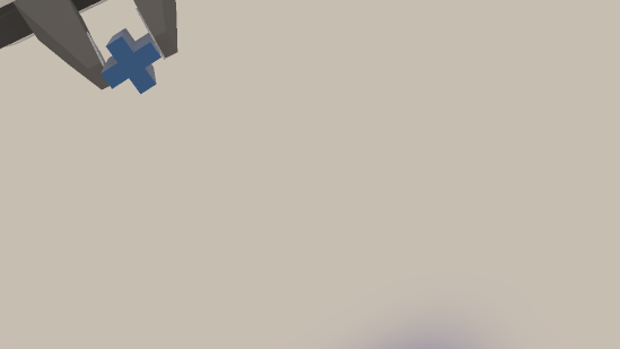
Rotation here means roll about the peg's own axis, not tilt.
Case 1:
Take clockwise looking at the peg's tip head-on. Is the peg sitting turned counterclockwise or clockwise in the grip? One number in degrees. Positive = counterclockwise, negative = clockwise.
6

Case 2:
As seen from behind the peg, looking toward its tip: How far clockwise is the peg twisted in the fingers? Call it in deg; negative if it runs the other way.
6

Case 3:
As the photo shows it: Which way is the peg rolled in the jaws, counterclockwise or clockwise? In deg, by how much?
Counterclockwise, 6°
